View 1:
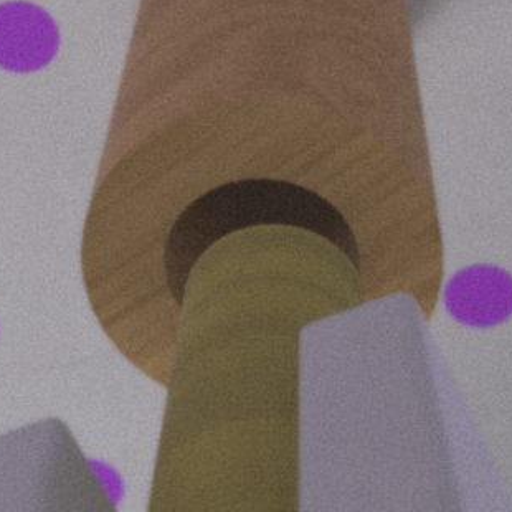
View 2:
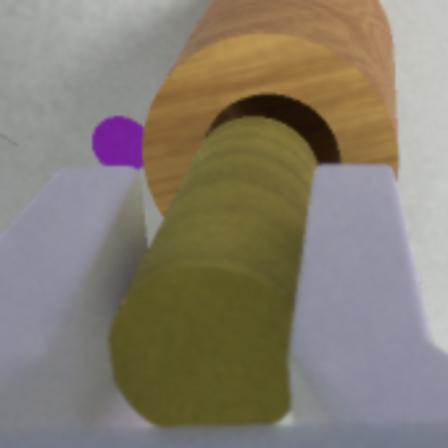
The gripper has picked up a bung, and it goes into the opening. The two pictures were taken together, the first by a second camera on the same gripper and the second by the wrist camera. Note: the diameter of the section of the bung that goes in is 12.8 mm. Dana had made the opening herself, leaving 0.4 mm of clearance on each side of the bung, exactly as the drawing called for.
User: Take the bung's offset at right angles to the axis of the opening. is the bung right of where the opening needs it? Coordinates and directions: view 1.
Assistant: yes
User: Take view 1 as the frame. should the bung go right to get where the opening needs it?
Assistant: no
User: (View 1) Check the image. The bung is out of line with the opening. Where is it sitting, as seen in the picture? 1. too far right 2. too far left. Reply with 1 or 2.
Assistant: 1
